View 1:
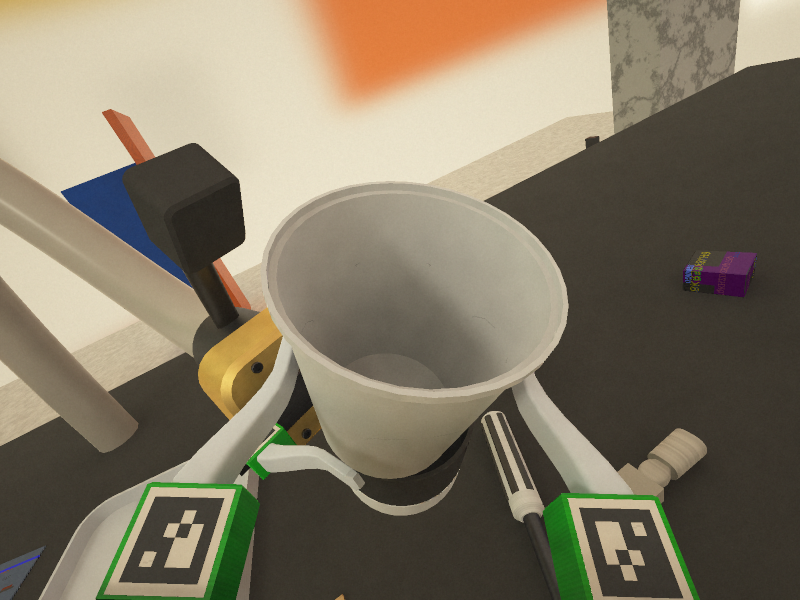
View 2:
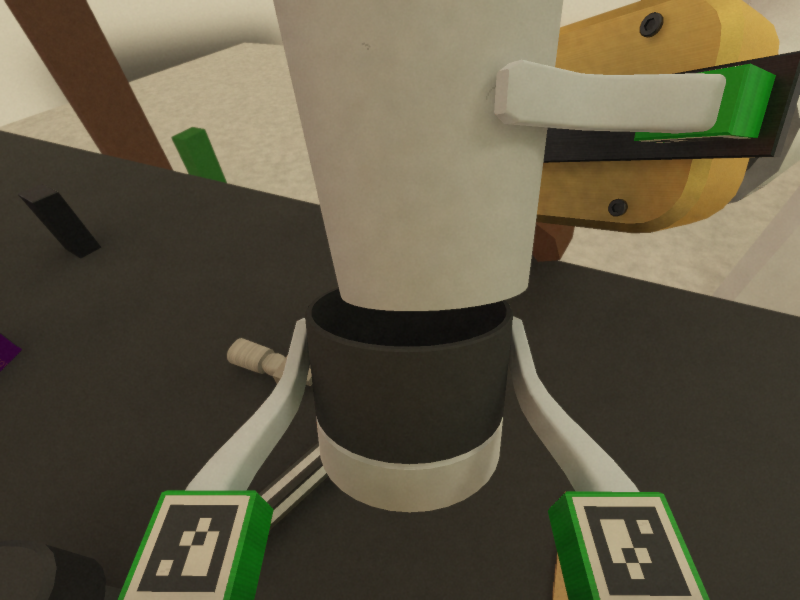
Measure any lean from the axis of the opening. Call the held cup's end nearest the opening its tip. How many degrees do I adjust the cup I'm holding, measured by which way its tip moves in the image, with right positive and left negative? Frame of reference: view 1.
6°
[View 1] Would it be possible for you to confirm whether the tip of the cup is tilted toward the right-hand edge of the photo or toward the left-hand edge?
It is tilted toward the left-hand edge.
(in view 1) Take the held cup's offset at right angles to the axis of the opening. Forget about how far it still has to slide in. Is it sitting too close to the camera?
Yes
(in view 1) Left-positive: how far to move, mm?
-4.5 mm
